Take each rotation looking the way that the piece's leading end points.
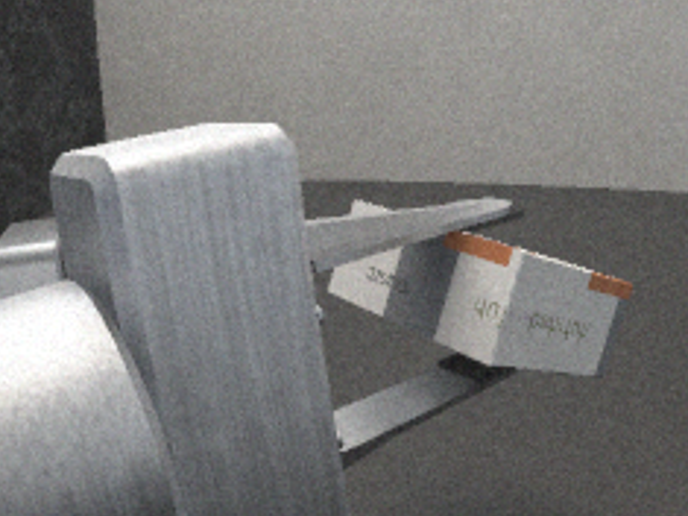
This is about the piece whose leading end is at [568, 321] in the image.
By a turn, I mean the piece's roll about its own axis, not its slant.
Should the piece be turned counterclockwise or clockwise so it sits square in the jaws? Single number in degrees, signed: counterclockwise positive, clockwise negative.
-24
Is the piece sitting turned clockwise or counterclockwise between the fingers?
Counterclockwise
